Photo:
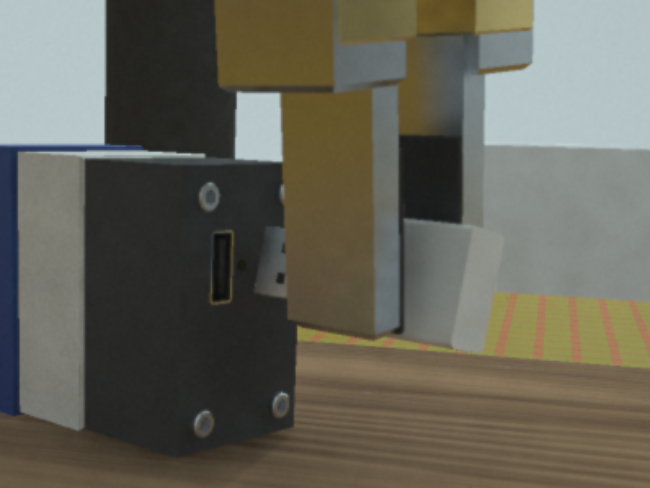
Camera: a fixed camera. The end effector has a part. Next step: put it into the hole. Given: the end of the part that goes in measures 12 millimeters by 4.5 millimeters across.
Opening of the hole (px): (221, 267)
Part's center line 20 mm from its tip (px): (358, 274)
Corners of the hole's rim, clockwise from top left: (213, 233), (231, 232), (229, 300), (211, 302)
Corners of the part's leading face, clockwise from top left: (264, 225), (281, 230), (269, 296), (252, 293)
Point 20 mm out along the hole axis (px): (308, 280)
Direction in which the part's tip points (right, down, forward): [-0.72, -0.15, 0.68]
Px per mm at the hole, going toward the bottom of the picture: 5.6
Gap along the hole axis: 6.9 mm
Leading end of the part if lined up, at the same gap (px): (250, 271)
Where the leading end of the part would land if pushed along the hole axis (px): (238, 257)
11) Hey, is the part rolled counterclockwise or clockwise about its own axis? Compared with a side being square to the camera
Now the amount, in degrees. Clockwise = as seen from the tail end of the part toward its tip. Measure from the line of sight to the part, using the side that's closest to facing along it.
3.5° clockwise
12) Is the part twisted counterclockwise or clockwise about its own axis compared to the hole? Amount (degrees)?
12.9° clockwise
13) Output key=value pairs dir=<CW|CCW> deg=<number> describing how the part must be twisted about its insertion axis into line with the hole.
dir=CCW deg=12.9
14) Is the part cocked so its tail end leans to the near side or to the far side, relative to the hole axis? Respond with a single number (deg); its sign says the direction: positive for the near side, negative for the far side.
0.0
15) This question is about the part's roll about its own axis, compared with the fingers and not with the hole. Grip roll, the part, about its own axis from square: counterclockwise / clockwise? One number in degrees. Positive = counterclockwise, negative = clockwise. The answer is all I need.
-19.0
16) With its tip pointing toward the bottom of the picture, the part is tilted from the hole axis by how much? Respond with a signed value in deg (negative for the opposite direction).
0.0
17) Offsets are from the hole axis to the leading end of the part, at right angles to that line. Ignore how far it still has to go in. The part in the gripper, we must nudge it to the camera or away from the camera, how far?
To the camera, 4.0 mm.
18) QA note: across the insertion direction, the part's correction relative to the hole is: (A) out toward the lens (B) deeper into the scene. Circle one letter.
A
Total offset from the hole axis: 4.5 mm
